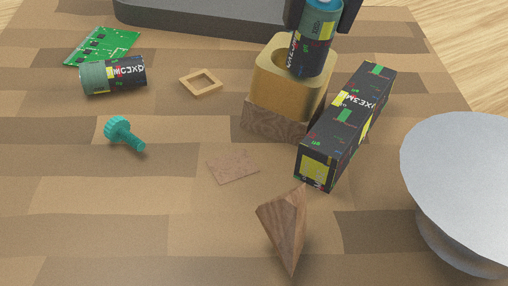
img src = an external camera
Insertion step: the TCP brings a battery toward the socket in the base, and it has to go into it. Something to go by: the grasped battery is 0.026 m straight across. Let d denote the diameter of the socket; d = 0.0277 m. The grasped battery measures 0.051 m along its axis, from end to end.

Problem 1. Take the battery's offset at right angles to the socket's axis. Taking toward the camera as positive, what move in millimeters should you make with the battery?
-8 mm
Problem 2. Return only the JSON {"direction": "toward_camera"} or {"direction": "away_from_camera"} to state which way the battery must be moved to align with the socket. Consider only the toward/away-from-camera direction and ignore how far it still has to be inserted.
{"direction": "away_from_camera"}
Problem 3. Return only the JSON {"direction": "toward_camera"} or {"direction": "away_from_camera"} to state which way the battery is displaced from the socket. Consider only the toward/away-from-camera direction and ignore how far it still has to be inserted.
{"direction": "toward_camera"}
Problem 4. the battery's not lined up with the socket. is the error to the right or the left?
to the right
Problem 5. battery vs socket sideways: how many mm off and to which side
11 mm, right
